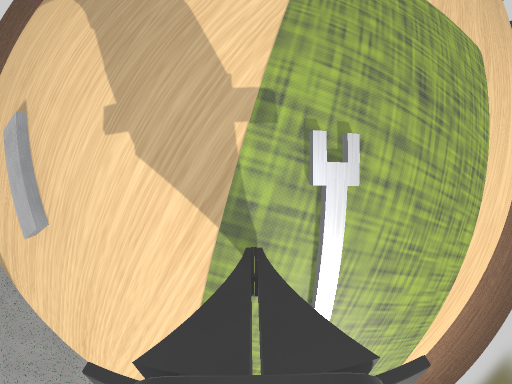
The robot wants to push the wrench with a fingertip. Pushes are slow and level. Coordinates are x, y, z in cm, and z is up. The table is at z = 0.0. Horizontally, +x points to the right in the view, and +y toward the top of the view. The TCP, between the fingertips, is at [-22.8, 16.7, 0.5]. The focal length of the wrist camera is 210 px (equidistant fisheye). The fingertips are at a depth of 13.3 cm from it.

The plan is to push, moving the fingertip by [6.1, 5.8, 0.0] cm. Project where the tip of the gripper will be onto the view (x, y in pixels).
[347, 168]

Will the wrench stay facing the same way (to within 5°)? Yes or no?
No
